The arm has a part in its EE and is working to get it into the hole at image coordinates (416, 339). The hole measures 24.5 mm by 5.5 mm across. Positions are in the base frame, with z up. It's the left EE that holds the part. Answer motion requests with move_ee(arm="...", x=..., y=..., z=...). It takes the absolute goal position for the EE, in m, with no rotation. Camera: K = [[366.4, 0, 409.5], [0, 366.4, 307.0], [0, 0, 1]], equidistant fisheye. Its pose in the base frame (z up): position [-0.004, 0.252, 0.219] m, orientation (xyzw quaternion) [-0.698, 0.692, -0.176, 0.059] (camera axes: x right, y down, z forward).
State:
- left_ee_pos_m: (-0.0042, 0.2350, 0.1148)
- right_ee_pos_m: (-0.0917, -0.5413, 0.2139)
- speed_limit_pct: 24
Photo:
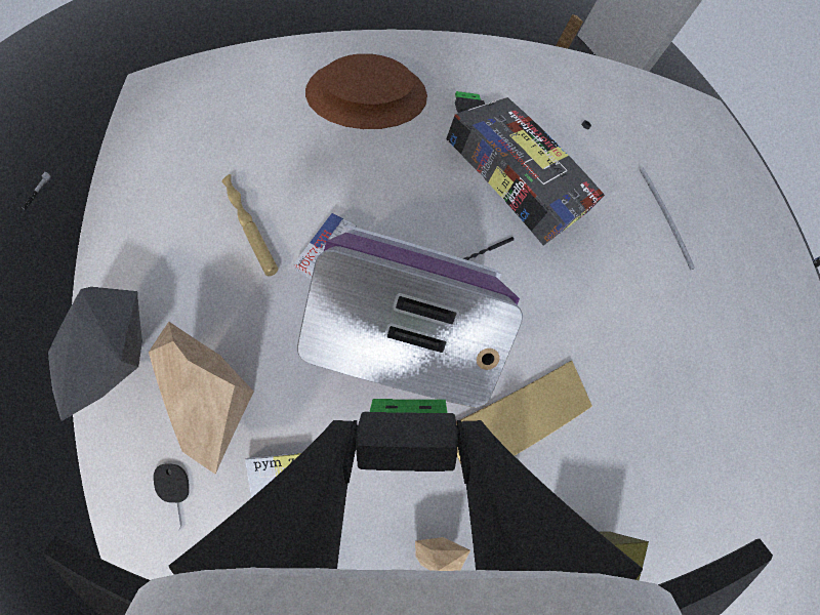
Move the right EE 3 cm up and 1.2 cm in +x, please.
move_ee(arm="right", x=-0.0797, y=-0.5413, z=0.2439)
